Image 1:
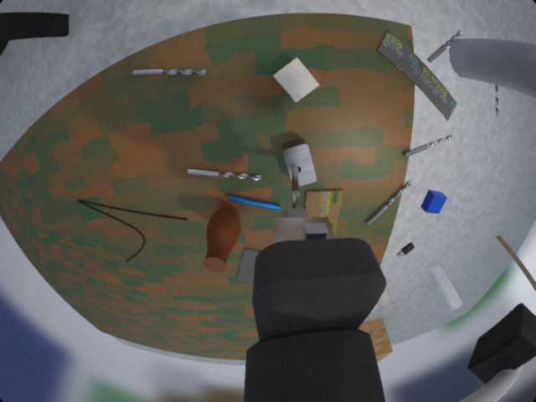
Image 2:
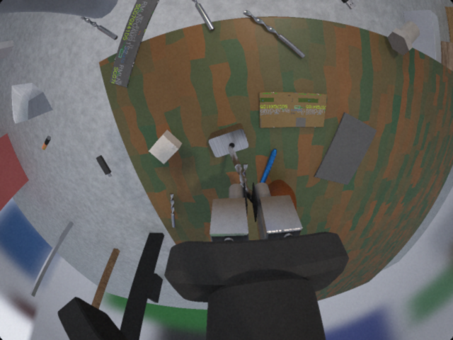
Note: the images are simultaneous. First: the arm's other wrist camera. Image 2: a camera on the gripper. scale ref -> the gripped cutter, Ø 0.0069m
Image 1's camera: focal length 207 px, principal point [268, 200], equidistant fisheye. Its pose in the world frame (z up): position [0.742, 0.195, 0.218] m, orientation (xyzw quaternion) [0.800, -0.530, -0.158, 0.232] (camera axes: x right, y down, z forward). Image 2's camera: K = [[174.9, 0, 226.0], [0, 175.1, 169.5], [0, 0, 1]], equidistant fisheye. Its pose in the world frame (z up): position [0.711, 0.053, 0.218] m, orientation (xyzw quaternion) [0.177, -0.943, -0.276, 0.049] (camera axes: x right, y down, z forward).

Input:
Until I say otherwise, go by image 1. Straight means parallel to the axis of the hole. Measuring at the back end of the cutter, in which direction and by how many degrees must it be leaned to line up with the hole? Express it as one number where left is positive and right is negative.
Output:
-8°
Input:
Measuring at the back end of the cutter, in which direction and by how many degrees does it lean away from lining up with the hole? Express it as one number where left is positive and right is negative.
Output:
+8°
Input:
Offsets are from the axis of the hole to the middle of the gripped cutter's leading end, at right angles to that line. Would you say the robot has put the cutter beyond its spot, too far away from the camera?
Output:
No
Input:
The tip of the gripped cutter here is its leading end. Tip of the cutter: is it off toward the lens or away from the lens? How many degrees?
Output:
Toward the lens, 9°
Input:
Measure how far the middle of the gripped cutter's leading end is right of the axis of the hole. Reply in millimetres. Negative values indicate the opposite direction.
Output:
-2
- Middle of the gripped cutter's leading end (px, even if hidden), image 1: [295, 168]
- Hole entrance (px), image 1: [297, 169]
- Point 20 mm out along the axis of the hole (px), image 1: [300, 178]
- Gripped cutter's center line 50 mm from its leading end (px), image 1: [295, 203]
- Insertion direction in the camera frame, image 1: [0.01, -0.54, 0.84]
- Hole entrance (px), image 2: [231, 145]
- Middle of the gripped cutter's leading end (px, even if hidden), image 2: [230, 148]
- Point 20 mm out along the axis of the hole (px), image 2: [232, 152]
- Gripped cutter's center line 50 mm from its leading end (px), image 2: [240, 173]
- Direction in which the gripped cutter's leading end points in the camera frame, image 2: [-0.19, -0.59, 0.79]
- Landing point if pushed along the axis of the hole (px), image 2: [230, 147]
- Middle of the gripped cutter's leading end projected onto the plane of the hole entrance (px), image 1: [294, 168]
